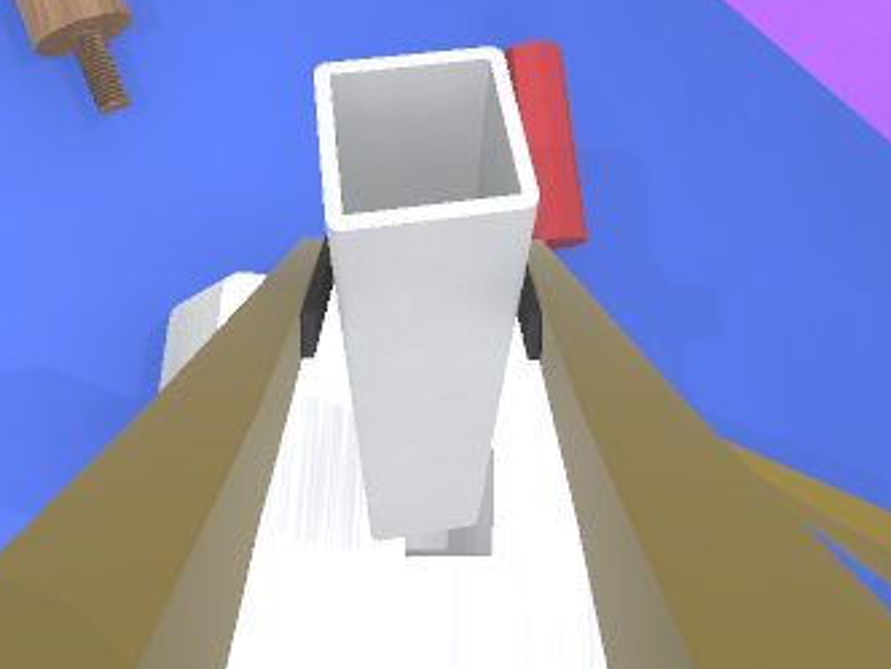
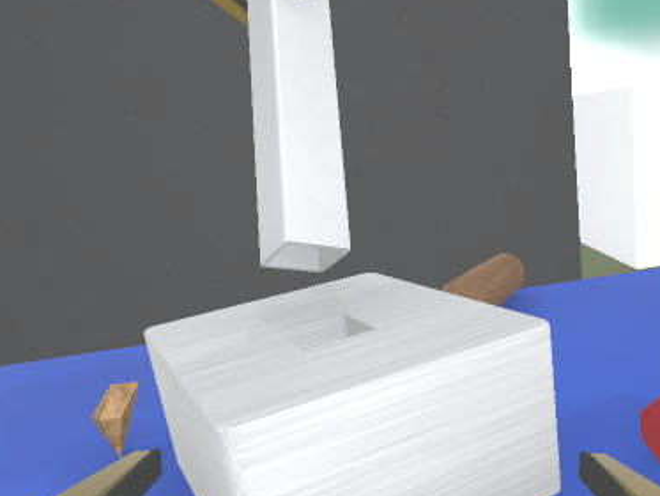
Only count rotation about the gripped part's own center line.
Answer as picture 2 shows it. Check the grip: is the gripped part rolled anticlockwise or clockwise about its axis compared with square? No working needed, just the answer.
Clockwise
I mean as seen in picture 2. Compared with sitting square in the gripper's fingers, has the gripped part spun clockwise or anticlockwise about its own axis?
Clockwise
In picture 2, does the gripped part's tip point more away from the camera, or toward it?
Toward
